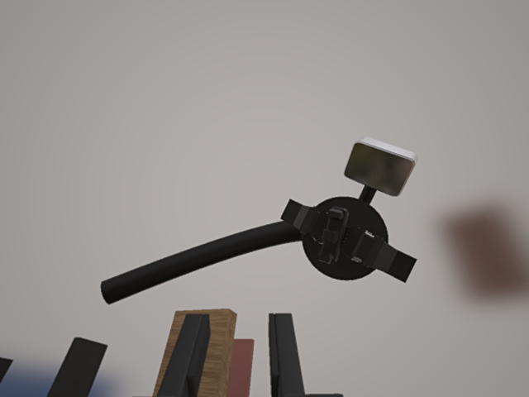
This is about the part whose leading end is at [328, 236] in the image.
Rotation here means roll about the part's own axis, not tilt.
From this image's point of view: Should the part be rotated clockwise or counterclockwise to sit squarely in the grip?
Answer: Clockwise
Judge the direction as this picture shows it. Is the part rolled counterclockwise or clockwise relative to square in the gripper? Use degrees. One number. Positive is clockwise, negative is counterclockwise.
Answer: -12
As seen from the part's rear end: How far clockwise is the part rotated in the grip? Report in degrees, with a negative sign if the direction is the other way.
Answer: +12
